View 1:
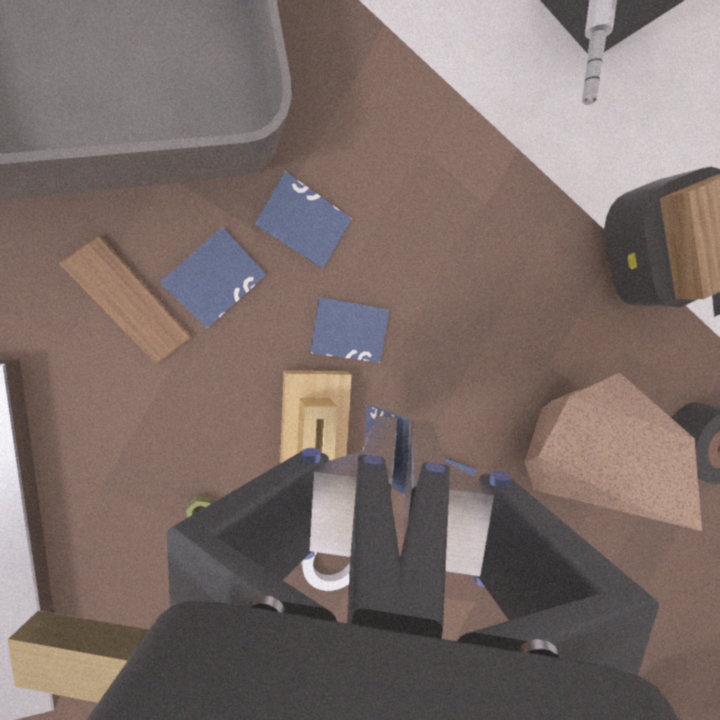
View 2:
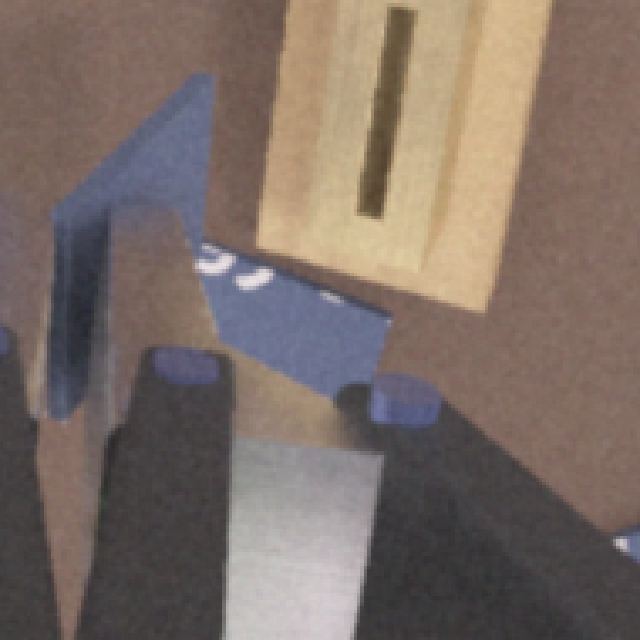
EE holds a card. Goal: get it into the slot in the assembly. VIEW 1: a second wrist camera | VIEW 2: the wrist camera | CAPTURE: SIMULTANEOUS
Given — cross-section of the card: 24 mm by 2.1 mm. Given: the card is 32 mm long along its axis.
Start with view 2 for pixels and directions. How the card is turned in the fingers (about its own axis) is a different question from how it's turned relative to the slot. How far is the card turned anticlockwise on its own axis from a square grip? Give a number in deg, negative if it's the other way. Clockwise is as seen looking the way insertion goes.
5

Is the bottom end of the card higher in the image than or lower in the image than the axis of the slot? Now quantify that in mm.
Lower, 7.0 mm

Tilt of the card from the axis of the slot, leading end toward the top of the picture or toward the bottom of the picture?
Up
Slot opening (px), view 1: (318, 449)
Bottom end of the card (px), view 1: (367, 435)
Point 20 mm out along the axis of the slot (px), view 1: (329, 469)
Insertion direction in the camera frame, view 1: [-0.28, -0.16, 0.95]
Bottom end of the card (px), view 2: (199, 167)
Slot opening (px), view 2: (384, 116)
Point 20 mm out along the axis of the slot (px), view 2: (335, 187)
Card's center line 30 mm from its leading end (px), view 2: (66, 311)
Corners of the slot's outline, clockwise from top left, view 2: (387, 5), (416, 11), (381, 222), (353, 214)
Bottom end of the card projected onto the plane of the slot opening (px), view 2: (223, 141)
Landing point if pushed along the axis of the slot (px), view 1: (361, 429)
